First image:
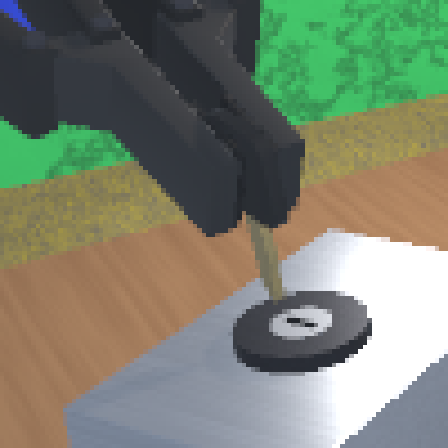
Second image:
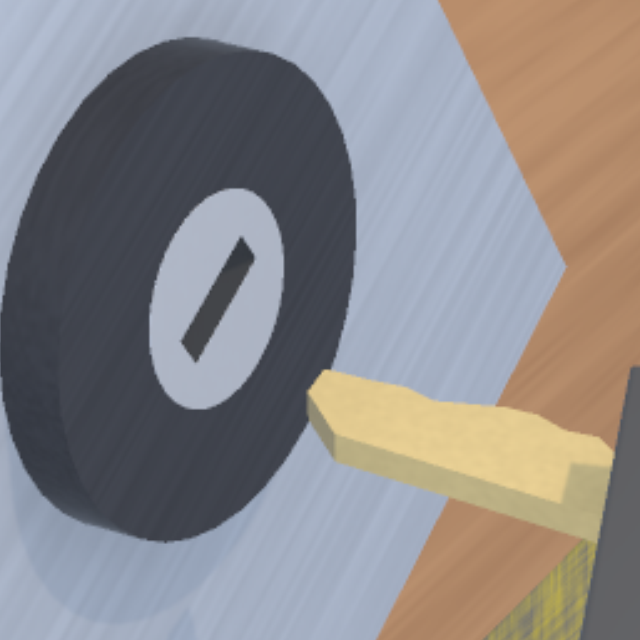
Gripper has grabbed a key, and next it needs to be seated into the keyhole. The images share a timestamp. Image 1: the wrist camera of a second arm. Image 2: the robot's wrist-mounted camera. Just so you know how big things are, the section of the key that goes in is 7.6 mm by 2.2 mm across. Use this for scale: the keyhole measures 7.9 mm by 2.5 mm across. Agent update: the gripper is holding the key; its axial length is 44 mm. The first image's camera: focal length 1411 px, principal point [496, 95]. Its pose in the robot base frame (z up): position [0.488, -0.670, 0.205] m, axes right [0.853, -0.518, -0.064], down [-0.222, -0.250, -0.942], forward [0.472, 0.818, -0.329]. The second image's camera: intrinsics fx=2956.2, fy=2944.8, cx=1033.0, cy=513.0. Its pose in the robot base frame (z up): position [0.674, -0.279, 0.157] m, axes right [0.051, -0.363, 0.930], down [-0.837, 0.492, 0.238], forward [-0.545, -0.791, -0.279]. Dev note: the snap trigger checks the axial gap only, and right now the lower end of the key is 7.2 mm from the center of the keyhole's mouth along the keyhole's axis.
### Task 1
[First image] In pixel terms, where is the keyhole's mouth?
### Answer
[301, 322]

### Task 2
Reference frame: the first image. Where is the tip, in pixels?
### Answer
[278, 296]

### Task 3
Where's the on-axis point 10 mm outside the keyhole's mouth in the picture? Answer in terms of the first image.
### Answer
[296, 281]

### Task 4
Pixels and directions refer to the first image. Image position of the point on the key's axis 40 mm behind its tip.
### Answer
[239, 140]

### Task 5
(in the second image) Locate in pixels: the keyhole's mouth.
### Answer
[218, 299]

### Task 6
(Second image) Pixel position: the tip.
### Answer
[316, 394]

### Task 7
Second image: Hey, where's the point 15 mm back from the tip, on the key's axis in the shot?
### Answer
[551, 466]

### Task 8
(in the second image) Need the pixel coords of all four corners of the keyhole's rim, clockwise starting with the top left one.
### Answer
[240, 234], [255, 258], [195, 364], [179, 341]

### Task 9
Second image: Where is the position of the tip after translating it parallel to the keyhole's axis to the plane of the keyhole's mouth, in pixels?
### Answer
[213, 367]

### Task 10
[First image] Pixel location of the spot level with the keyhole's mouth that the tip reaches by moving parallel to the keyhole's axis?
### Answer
[281, 326]

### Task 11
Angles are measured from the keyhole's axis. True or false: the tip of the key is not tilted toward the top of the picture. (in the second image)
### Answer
False

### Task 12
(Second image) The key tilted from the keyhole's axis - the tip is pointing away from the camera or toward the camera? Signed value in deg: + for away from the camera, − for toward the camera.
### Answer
-11

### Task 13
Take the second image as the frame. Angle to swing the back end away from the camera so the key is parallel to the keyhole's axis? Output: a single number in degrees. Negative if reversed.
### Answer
-11

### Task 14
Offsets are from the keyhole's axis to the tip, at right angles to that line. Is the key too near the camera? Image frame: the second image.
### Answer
No

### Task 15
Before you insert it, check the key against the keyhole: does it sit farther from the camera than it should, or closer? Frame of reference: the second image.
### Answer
Farther

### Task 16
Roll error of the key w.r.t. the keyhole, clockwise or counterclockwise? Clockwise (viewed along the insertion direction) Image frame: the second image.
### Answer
Clockwise
